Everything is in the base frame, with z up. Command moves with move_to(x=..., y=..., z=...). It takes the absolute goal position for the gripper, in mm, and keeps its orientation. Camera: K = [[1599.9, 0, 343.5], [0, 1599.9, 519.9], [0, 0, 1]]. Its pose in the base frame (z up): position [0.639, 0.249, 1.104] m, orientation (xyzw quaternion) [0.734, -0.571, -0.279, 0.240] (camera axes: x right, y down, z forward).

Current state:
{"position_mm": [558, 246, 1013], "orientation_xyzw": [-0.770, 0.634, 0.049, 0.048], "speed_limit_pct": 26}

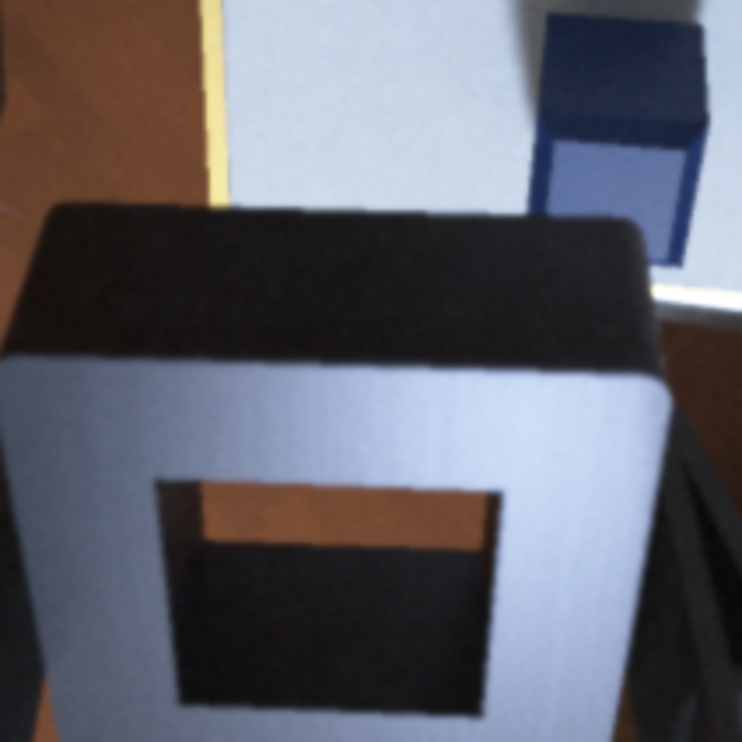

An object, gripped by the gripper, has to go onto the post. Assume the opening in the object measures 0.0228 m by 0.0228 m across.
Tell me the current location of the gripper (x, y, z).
[558, 246, 1013]

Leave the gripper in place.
move_to(x=558, y=246, z=1013)
